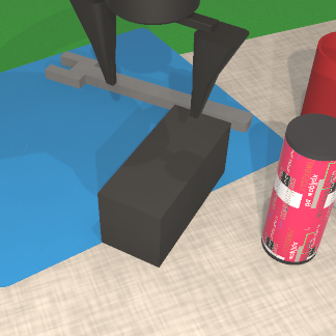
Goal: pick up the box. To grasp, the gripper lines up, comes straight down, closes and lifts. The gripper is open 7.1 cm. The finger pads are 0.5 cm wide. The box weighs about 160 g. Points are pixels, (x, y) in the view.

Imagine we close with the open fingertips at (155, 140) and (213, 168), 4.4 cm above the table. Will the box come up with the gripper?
Yes
